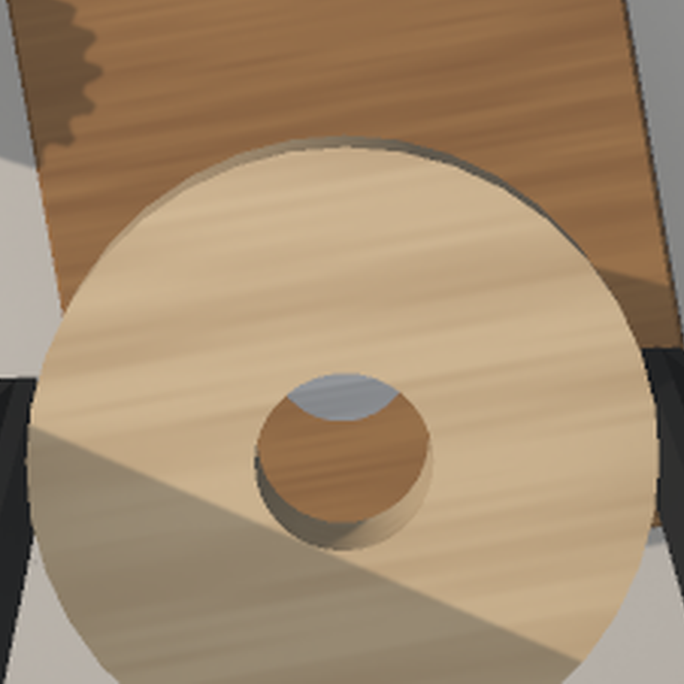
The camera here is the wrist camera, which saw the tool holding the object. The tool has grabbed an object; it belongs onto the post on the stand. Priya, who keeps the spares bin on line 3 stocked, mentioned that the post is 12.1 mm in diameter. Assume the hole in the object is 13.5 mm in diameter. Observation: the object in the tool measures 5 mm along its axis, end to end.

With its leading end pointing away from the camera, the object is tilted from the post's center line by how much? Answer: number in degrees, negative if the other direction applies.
0
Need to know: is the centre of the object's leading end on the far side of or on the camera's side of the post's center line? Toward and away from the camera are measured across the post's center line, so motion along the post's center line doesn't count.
far side
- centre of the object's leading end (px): (343, 437)
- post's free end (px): (341, 350)
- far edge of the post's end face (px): (339, 421)
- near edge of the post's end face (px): (344, 279)
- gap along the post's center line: 9.7 mm
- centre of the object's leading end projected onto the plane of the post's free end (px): (344, 393)
